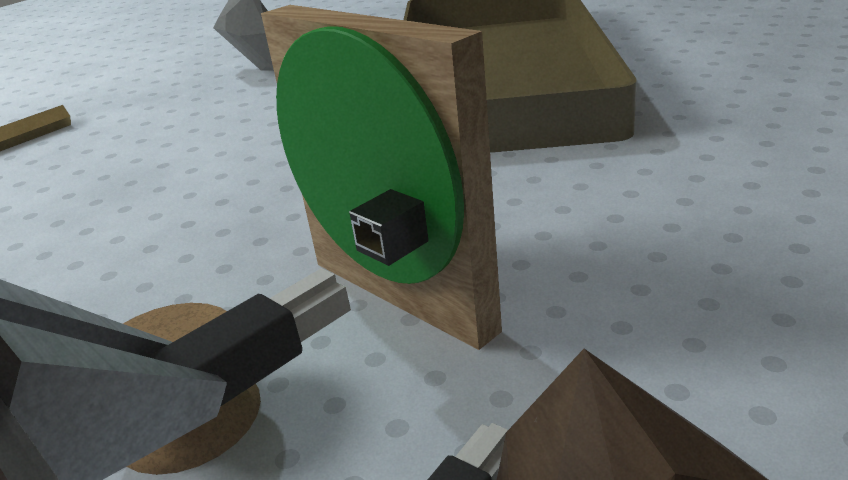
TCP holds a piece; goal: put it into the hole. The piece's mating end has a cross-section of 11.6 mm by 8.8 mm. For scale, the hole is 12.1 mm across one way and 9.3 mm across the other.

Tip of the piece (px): (333, 290)
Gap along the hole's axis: 33.9 mm
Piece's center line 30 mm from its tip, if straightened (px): (223, 357)
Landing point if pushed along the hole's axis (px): (433, 229)
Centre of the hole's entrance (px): (368, 238)
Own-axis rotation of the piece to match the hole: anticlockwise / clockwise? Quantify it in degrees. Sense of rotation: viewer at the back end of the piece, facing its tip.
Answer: Clockwise, 2°
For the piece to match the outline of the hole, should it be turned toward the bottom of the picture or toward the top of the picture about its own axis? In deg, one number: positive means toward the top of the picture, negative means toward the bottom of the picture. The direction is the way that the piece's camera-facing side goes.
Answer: -2
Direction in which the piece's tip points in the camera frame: [0.70, -0.43, 0.57]
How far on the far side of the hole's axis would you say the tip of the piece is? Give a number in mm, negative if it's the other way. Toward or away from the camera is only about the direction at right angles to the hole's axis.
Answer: -31.4
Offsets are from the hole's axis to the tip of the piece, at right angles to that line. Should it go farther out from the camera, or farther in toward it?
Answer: Farther out from the camera, 31.4 mm.
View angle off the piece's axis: 64°
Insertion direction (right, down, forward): [0.70, -0.43, 0.57]
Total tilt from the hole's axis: 0°
